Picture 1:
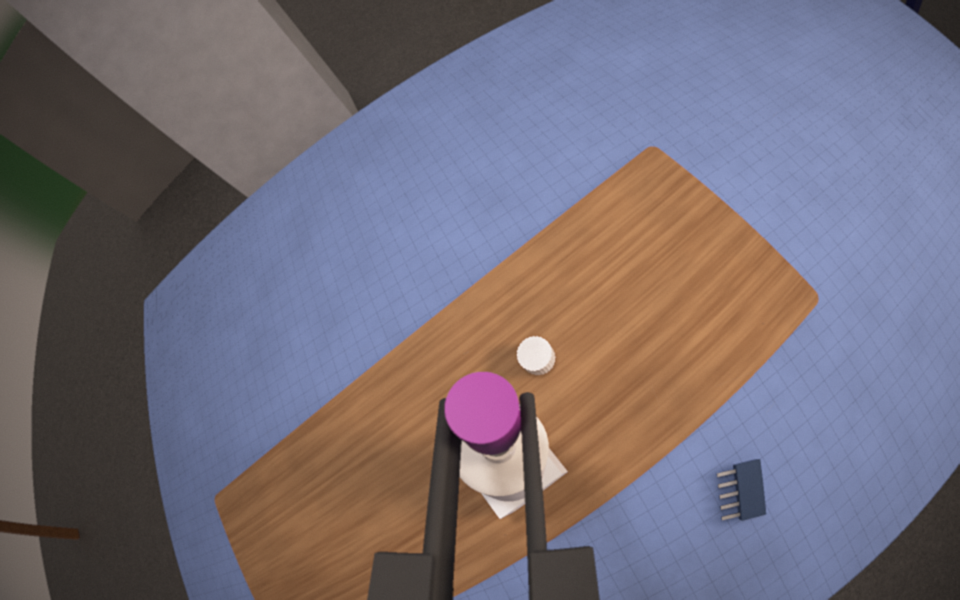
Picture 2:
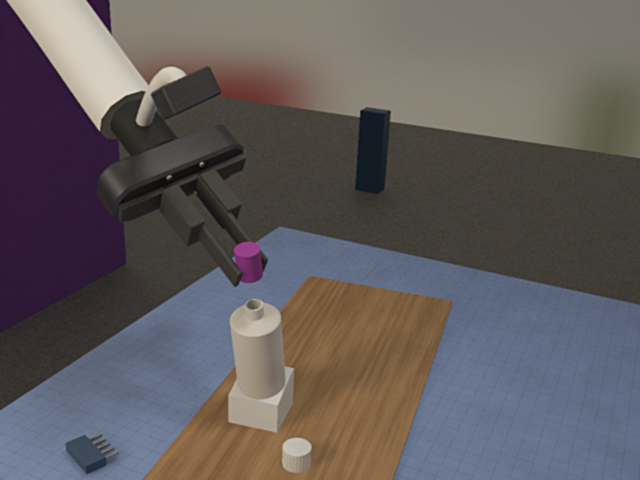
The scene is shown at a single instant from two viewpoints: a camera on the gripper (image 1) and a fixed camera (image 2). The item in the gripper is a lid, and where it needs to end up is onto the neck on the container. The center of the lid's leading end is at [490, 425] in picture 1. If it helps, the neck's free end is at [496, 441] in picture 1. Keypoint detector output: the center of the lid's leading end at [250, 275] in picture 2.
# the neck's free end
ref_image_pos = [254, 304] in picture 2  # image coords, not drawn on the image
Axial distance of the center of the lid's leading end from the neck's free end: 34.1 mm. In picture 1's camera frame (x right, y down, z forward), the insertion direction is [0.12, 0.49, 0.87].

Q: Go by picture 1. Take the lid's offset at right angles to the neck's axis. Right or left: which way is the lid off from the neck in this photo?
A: It's off to the right.
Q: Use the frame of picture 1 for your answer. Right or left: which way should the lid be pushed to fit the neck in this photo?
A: It should be pushed to the left.
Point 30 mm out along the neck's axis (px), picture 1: [489, 427]
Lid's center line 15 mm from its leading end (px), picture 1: [486, 416]
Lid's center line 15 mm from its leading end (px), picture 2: [248, 261]
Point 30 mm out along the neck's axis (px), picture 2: [251, 278]
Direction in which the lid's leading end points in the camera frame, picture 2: [0.03, 0.82, 0.57]
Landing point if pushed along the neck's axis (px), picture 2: [253, 305]
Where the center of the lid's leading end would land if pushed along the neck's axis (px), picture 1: [498, 441]
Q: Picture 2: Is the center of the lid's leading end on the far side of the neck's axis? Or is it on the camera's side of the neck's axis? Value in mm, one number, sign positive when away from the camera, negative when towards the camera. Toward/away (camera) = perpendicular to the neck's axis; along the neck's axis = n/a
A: -0.6
